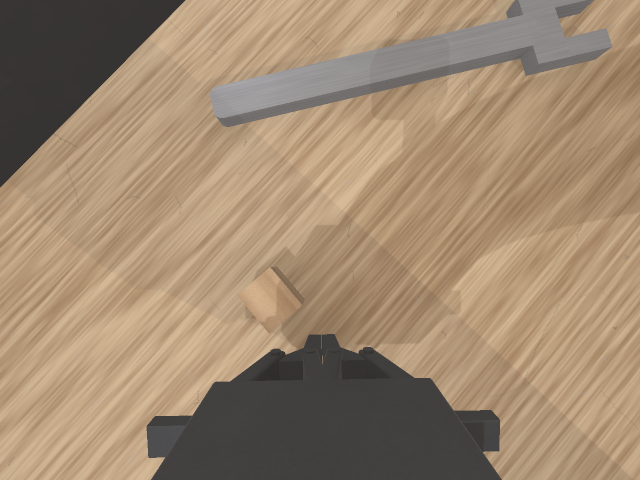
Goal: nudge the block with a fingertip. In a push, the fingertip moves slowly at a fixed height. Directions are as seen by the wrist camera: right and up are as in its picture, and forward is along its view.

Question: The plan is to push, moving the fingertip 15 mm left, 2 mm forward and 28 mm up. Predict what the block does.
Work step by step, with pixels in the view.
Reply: The push goes from [321, 351] to [293, 297].
In the view, it goes mostly up.
The center of mass is at [273, 297].
The push's line passes right of the center of mass.
Pushing up, right of the center of mass, turns it counterclockwise.
Answer: It slides, and turns counterclockwise by about 35° (seen from above).

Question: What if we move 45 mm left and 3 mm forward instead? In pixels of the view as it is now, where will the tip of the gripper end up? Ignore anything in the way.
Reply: [237, 349]
